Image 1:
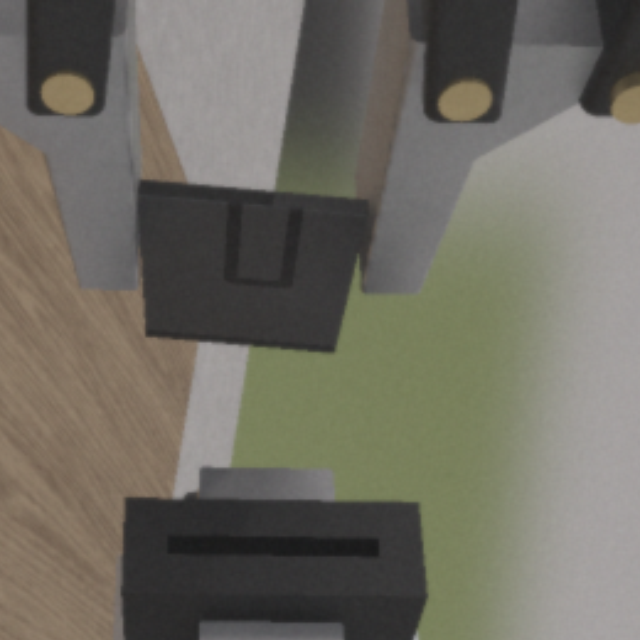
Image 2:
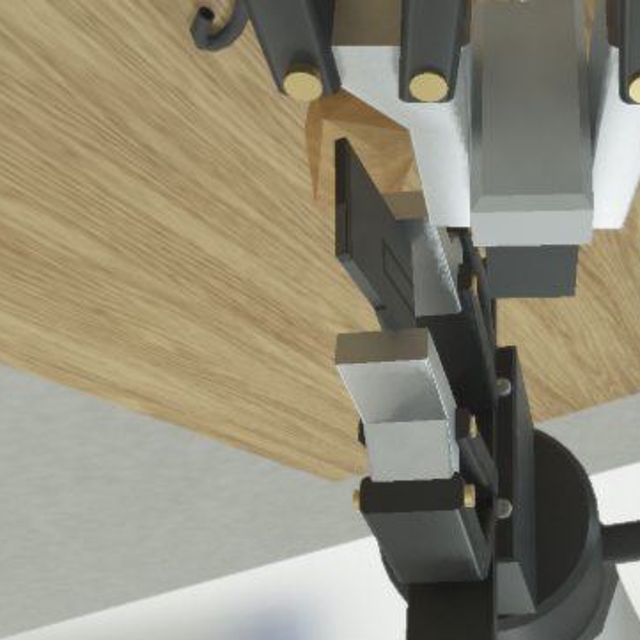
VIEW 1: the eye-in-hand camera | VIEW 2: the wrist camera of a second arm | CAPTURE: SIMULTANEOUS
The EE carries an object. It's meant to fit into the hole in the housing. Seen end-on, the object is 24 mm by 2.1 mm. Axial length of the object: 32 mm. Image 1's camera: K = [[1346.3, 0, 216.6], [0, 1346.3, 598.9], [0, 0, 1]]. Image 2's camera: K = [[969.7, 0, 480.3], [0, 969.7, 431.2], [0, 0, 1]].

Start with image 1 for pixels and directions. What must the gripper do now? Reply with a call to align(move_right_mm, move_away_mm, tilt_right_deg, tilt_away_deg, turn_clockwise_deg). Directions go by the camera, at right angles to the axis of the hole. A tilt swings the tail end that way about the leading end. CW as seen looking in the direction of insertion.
align(6.3, -30.2, -1, 14, -5)

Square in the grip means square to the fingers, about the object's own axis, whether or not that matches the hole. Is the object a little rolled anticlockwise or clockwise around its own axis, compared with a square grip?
Clockwise
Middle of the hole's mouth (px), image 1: (273, 546)
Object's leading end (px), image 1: (240, 338)
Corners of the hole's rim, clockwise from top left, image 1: (167, 535), (378, 538), (379, 557), (167, 554)
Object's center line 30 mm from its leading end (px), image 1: (252, 207)
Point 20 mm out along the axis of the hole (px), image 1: (286, 442)
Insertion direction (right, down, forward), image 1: [-0.03, 0.50, 0.87]
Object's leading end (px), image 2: (340, 193)
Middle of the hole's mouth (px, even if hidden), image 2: (530, 204)
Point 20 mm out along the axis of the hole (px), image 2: (530, 276)
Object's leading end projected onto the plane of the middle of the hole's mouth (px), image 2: (339, 191)
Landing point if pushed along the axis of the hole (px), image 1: (240, 341)
